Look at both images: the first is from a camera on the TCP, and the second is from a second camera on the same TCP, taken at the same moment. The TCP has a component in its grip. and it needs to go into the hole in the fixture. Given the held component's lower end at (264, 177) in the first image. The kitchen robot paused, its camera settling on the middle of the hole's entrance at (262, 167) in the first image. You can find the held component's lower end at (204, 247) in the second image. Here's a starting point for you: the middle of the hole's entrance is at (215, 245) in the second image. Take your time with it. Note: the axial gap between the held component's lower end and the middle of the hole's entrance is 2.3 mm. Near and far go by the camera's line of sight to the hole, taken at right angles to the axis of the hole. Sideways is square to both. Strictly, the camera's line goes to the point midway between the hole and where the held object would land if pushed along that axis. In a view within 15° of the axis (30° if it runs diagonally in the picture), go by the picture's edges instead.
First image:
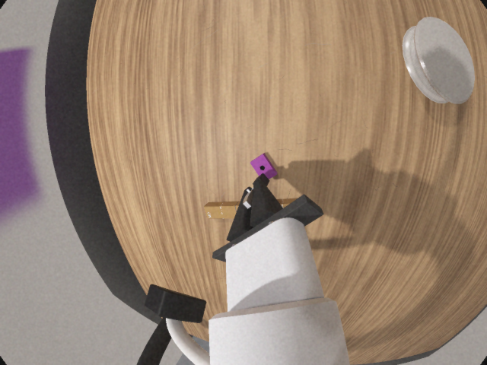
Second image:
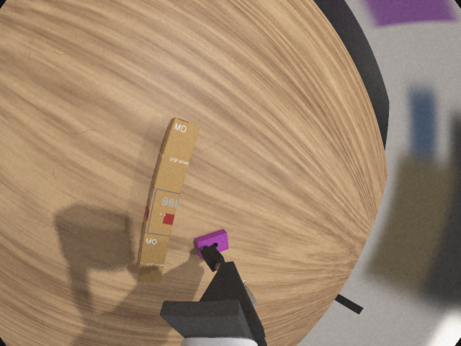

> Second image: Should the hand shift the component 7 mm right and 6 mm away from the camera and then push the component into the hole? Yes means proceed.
No. Roll the component 8 degrees clockwise, as seen from its back end. Then make that move, and slide it straight in.
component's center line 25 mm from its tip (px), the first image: (258, 186)
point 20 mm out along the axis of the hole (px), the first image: (257, 174)
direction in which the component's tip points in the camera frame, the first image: [0.31, -0.35, 0.88]
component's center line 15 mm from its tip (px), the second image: (213, 258)
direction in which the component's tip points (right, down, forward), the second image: [-0.49, -0.17, 0.85]
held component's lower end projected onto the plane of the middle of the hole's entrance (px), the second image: (203, 246)
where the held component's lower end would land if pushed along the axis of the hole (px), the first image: (264, 176)
